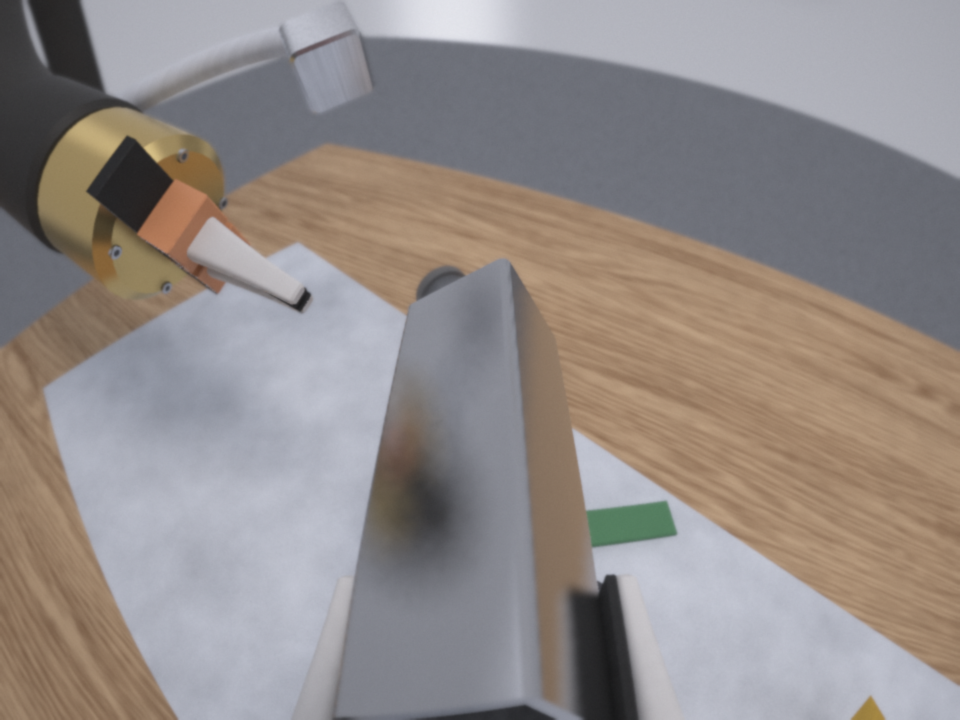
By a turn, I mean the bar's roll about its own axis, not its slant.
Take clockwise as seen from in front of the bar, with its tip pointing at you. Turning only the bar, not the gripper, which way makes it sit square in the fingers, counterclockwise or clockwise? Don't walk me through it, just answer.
counterclockwise

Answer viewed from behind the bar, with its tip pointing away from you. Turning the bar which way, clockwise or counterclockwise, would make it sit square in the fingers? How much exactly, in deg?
clockwise, 29 degrees

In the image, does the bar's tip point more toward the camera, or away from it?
away

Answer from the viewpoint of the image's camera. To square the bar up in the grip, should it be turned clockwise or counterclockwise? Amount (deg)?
clockwise, 29 degrees
